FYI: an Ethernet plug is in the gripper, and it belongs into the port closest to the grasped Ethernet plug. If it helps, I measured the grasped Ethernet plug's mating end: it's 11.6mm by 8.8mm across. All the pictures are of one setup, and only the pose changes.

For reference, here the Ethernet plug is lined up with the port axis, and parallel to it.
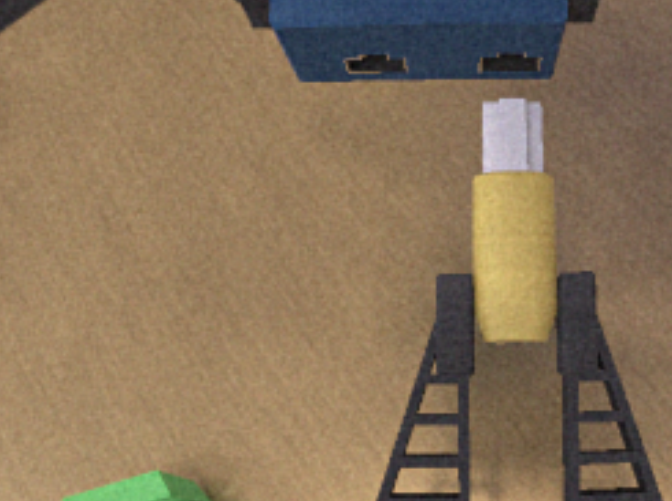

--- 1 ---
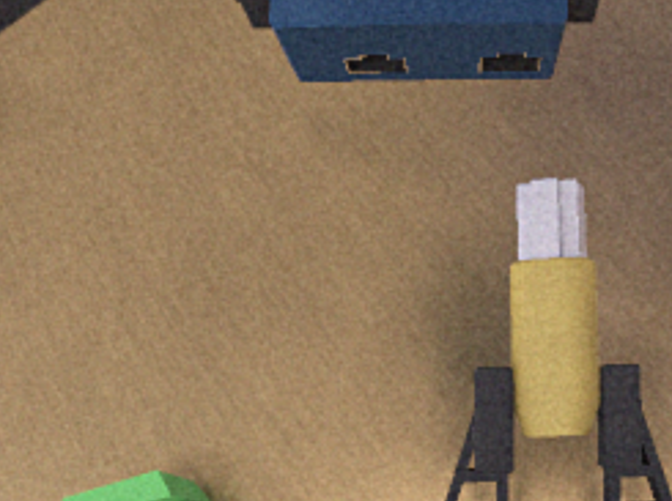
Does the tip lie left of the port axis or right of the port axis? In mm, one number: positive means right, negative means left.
+7.3
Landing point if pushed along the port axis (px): (545, 54)
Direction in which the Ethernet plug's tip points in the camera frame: [-0.01, -0.97, 0.23]

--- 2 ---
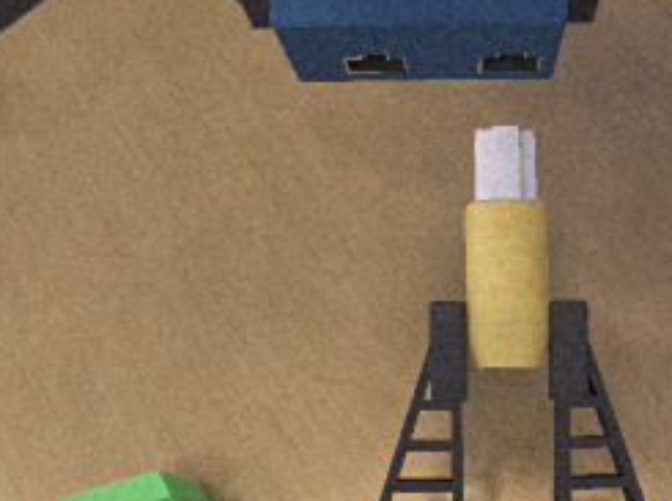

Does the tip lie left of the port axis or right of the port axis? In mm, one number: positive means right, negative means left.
-1.6
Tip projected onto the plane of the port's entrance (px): (502, 68)
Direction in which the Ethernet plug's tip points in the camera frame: [-0.01, -0.97, 0.23]

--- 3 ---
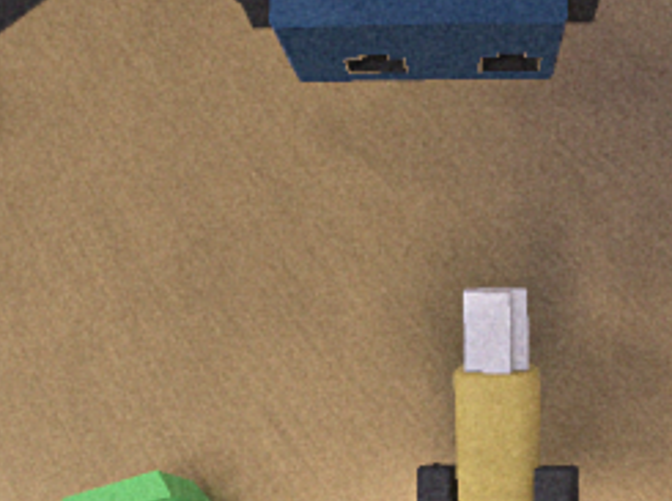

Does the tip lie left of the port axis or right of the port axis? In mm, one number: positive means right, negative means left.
-3.9
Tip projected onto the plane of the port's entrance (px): (490, 55)
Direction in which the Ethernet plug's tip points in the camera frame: [-0.03, -1.00, 0.00]

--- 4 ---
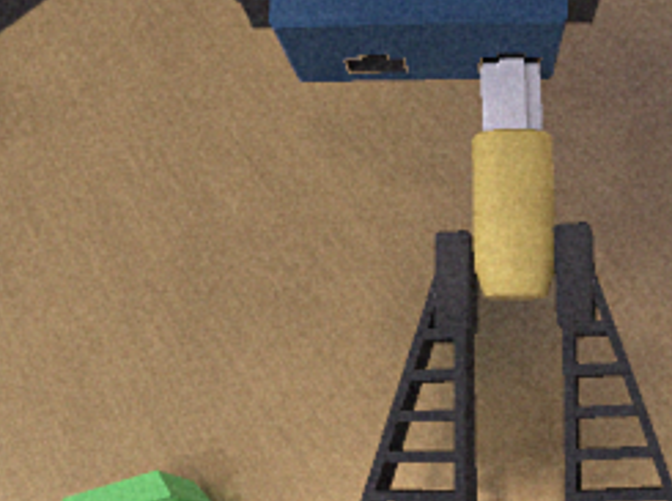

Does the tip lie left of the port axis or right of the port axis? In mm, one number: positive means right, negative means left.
0.0
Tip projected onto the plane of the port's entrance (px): (509, 64)
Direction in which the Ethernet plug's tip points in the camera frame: [-0.01, -0.97, 0.24]
